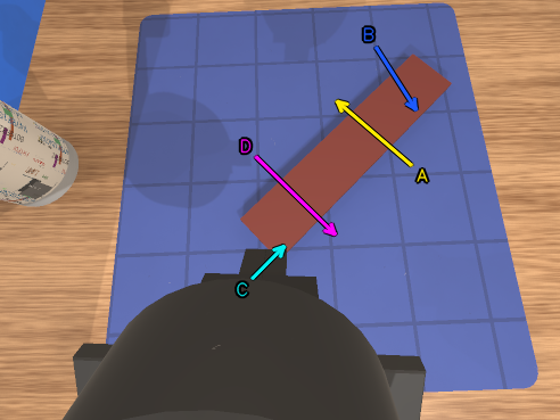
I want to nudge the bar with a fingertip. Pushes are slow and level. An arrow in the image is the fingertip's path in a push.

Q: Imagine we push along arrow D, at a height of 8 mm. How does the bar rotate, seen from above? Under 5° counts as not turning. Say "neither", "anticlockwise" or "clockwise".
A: anticlockwise
